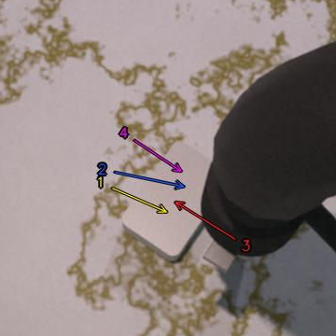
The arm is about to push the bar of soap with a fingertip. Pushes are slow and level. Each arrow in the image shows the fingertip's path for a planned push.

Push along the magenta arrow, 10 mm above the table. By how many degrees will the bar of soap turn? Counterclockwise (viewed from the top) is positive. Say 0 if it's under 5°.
-21
